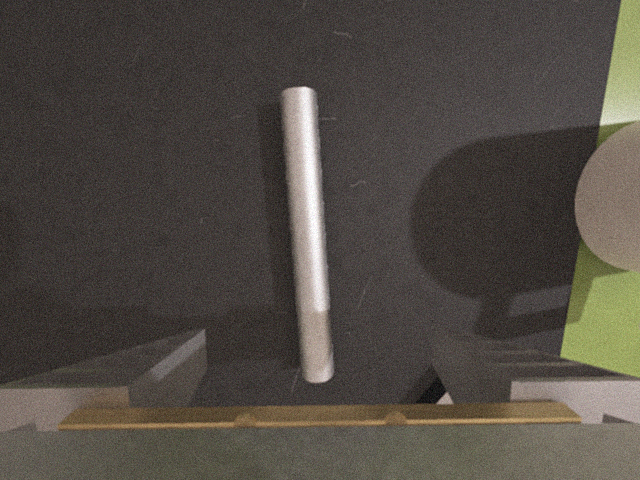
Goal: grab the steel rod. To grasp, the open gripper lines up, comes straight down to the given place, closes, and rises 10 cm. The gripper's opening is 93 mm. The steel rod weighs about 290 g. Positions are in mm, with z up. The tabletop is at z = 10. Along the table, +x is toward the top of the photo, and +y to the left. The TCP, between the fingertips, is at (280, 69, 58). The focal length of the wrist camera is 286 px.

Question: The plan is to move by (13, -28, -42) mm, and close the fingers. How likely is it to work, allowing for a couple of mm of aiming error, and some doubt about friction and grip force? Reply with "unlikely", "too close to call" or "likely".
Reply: likely
